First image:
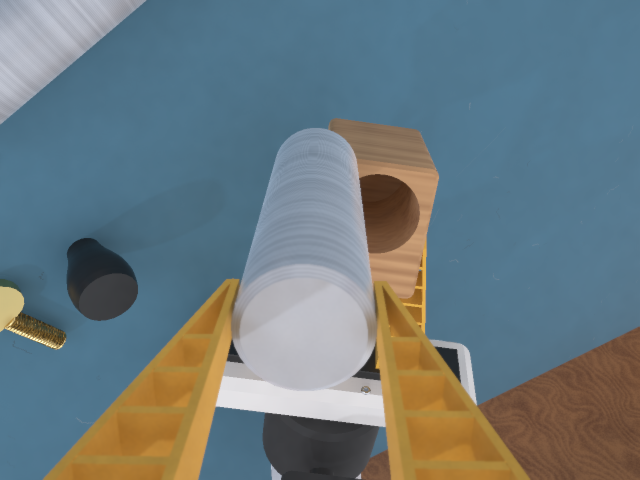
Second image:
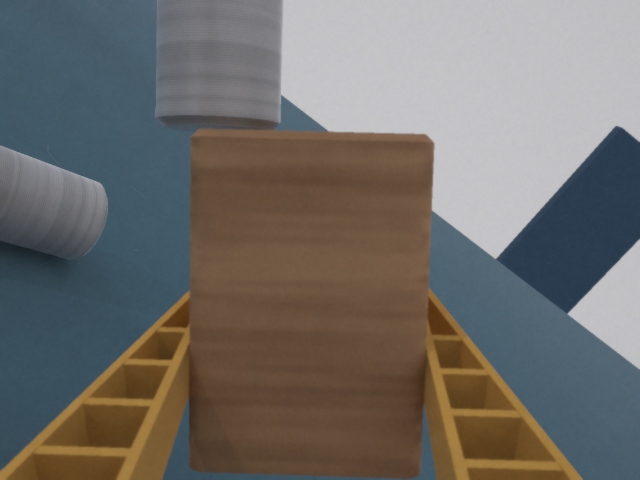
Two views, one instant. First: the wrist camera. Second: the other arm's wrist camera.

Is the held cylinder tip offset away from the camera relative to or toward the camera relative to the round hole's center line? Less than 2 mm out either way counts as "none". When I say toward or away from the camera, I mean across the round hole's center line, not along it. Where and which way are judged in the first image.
toward
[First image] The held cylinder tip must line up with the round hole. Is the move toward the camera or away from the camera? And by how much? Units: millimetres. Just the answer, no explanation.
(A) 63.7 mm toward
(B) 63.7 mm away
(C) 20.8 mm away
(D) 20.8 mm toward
C
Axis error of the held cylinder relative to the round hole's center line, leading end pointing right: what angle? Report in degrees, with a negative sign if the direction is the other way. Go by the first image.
-1
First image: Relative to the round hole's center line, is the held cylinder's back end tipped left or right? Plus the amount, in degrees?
right, 1 deg
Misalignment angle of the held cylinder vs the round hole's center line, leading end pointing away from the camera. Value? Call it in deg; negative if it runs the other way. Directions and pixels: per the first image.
1
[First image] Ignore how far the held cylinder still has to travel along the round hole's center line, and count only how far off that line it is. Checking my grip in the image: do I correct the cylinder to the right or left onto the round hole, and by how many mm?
Right, 22.0 mm
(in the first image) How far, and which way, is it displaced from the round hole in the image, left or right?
22.0 mm left
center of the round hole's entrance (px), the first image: x=377, y=214
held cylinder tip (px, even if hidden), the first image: x=316, y=166
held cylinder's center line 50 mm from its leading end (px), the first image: x=312, y=215
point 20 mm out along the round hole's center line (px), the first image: x=380, y=235
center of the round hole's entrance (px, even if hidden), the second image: x=320, y=140
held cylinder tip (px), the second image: x=218, y=129
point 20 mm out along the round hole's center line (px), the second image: x=322, y=47
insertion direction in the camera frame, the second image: [-0.03, 0.99, 0.10]
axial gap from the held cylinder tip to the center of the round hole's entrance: 2.7 mm
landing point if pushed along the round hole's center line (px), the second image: x=218, y=141
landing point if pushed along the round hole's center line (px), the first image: x=316, y=164
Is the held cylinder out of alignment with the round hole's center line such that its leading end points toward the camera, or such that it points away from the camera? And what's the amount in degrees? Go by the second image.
toward, 1 deg
